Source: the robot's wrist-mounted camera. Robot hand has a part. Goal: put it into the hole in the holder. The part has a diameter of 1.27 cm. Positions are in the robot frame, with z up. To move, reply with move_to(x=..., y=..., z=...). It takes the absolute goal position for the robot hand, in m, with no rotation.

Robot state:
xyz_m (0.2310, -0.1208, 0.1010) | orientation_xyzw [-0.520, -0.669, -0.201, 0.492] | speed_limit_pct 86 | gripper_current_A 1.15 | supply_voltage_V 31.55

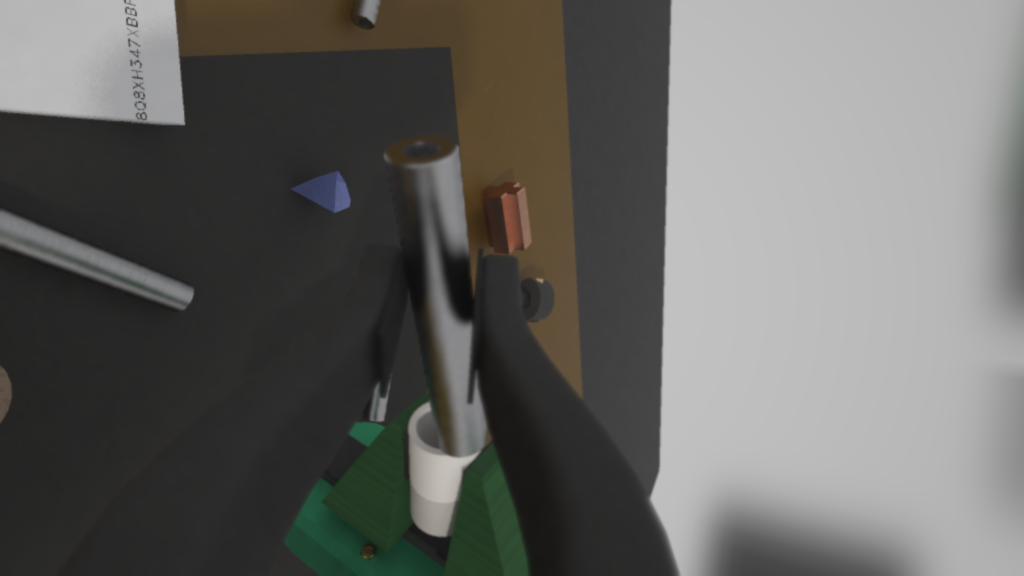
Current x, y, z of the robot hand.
(0.2310, -0.1208, 0.1010)
